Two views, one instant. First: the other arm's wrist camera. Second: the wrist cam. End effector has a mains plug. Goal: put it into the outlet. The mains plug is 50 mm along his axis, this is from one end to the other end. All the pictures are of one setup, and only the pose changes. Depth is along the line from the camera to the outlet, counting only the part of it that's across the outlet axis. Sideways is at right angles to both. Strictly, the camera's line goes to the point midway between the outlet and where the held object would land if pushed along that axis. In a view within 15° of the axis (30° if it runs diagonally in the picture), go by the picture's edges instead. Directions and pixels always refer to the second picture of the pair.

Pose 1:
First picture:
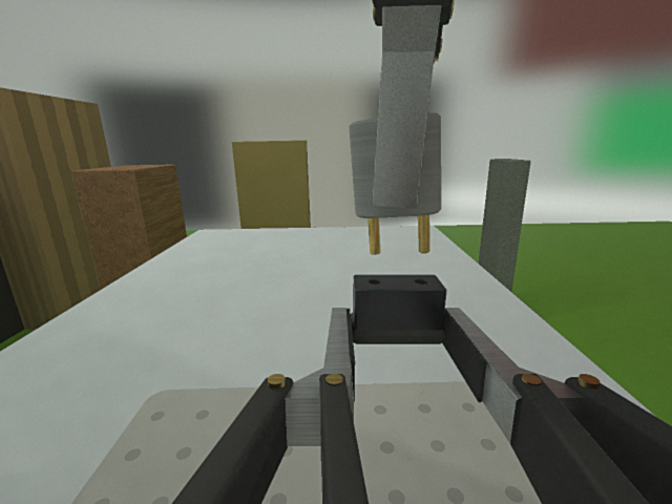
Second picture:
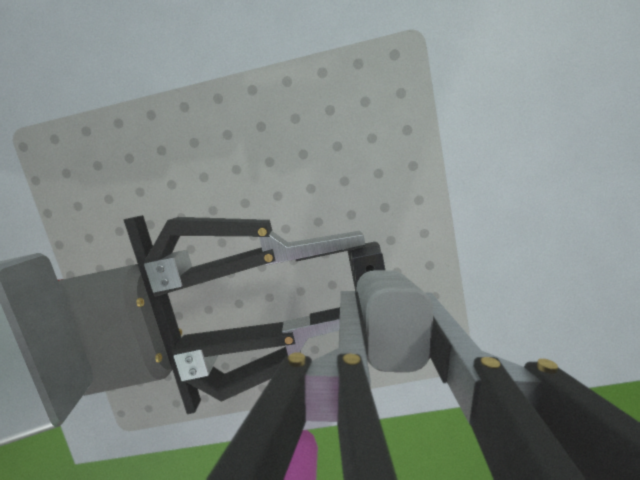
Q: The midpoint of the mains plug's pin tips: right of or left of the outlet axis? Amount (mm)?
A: 0 mm
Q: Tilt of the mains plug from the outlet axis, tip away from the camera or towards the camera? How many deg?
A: Away, 4.5°
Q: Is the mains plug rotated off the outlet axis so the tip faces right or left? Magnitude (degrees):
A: Left, 3.1°
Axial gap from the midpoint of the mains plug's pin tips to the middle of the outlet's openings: 12 mm

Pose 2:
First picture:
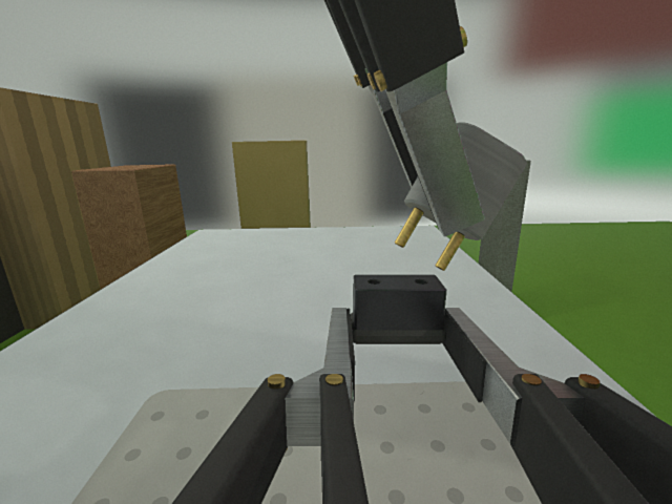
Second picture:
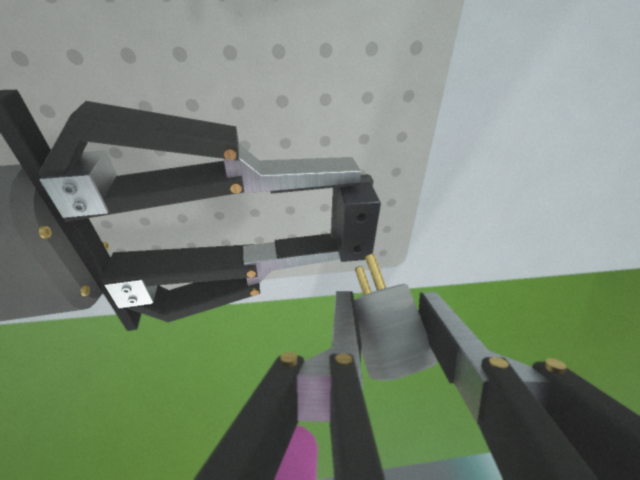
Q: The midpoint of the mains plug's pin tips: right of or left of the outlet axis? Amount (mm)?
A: Left, 2 mm
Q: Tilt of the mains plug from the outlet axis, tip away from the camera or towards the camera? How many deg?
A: Towards, 31.3°
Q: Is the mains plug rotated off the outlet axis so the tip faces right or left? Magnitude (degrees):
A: Left, 0.1°
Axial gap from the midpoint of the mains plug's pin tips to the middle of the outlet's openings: 10 mm

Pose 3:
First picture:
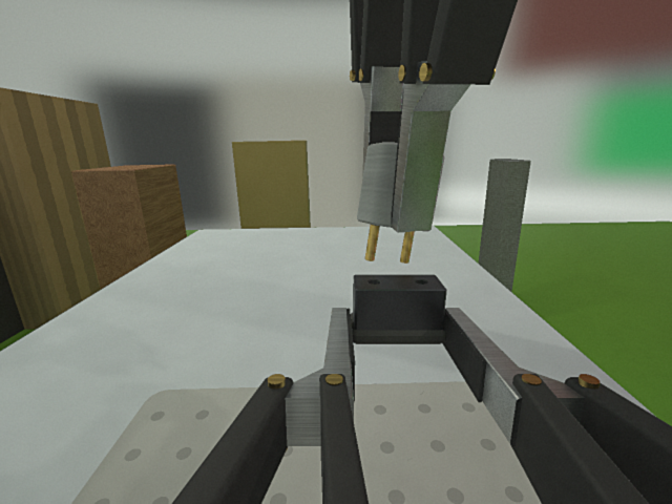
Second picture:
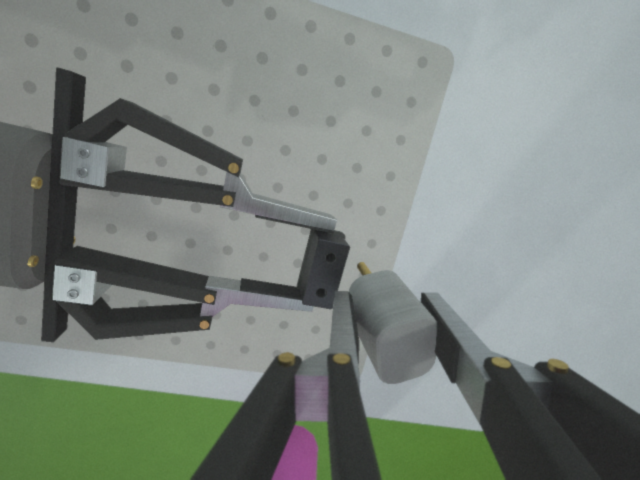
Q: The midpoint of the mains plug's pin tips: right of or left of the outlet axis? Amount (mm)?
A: Right, 15 mm
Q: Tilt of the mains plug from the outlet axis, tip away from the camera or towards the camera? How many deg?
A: Towards, 11.7°
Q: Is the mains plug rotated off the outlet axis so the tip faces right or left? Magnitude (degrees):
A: Left, 1.0°
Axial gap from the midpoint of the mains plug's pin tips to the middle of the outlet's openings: 2 mm
